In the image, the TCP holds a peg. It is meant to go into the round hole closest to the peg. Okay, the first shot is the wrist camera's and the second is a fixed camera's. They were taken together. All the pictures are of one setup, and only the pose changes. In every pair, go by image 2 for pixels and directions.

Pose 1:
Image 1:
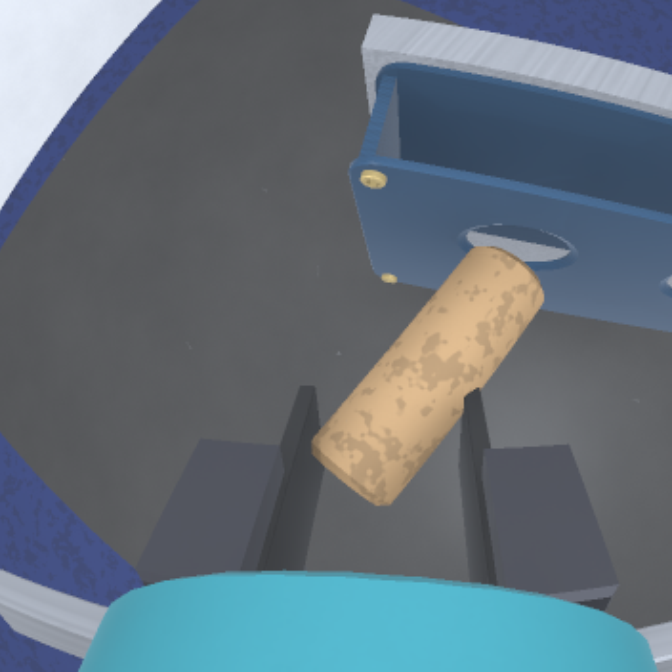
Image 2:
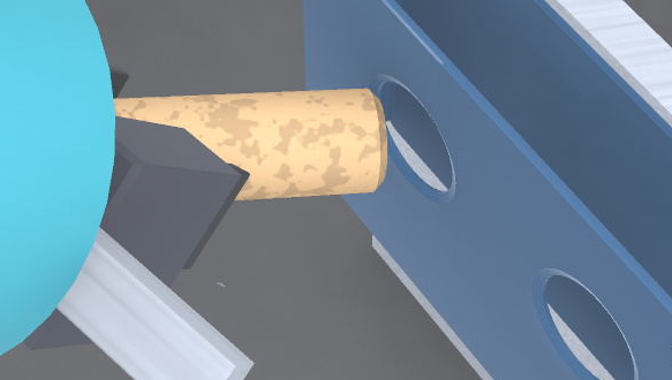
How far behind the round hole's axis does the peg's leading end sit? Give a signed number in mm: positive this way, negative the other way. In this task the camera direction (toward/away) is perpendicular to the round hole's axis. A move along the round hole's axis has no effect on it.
-2.8
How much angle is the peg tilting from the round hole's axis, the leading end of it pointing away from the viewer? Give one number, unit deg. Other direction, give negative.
-8
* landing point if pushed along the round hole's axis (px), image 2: (407, 123)

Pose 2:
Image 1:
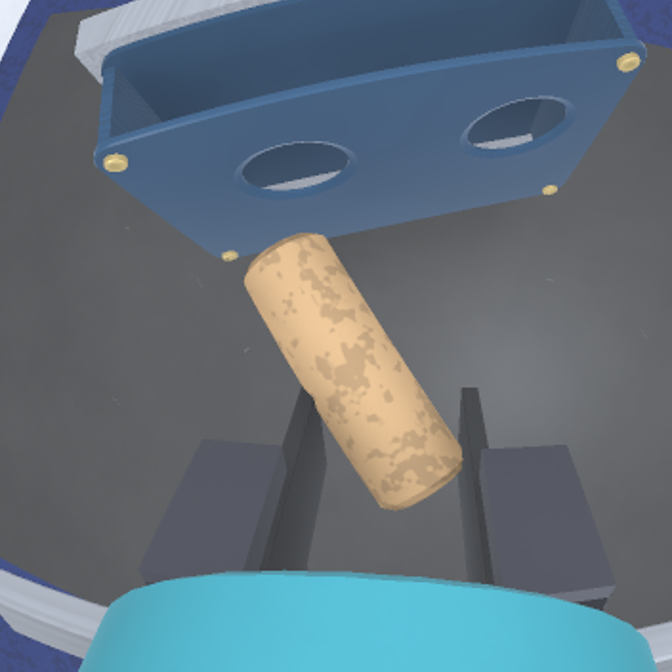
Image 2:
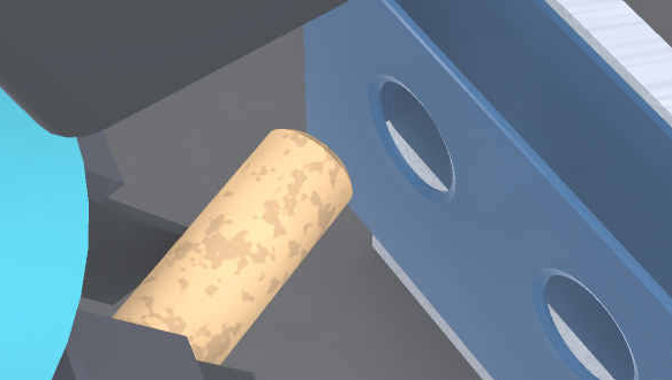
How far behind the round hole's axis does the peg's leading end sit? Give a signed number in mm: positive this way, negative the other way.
0.8
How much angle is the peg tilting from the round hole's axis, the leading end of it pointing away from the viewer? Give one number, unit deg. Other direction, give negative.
10
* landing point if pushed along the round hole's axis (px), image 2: (394, 115)

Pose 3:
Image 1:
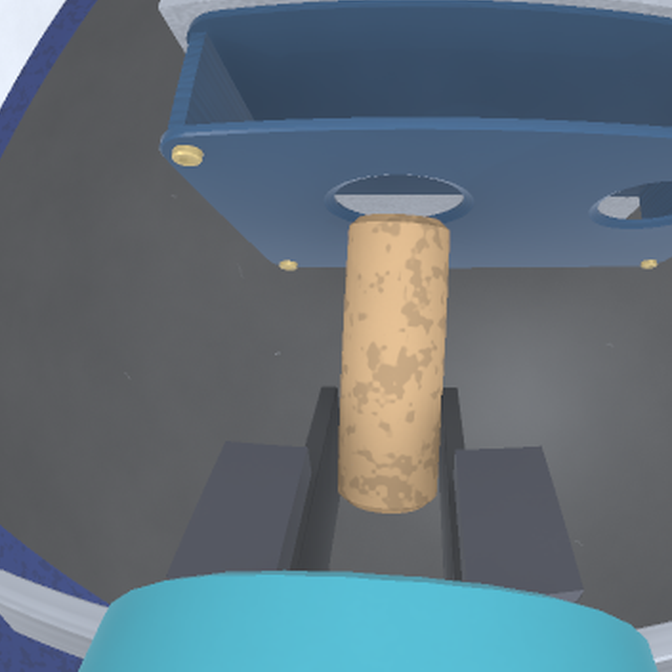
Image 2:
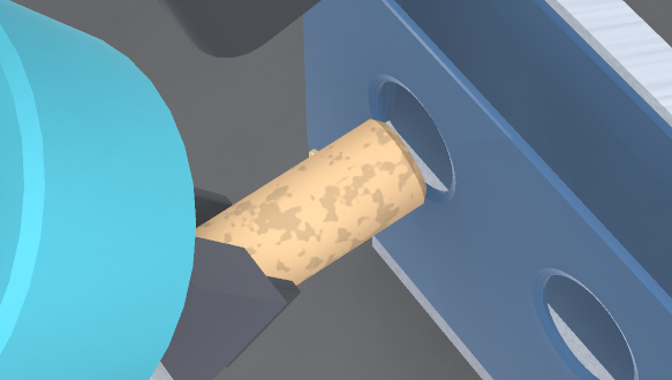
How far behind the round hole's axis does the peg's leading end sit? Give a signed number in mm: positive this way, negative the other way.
4.1
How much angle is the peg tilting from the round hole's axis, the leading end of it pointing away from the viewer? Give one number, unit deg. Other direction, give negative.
-10
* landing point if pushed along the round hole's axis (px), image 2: (409, 153)

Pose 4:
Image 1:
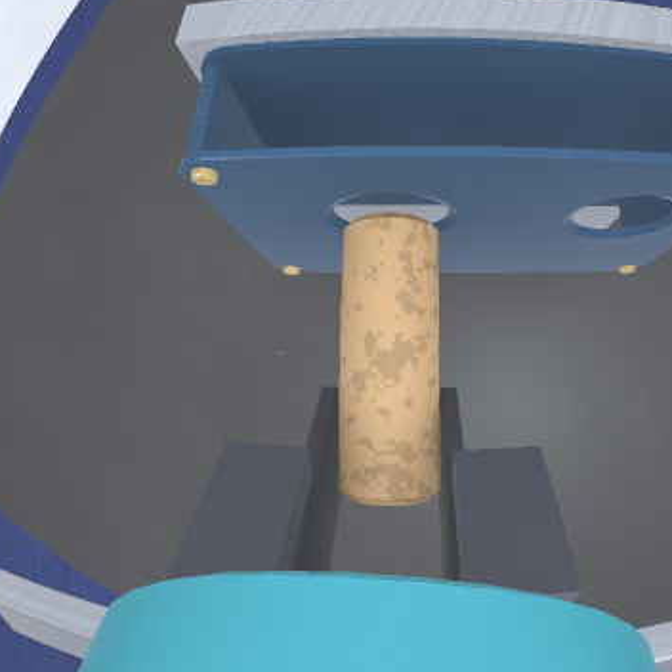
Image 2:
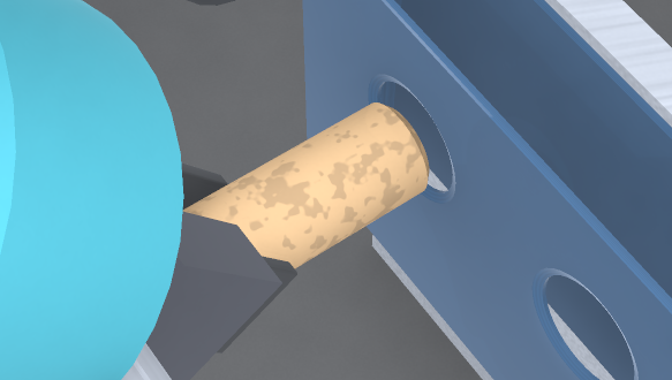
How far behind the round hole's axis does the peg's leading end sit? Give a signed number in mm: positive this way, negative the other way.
0.0
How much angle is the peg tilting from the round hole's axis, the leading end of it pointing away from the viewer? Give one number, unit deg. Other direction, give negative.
0
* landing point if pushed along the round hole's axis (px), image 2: (410, 140)
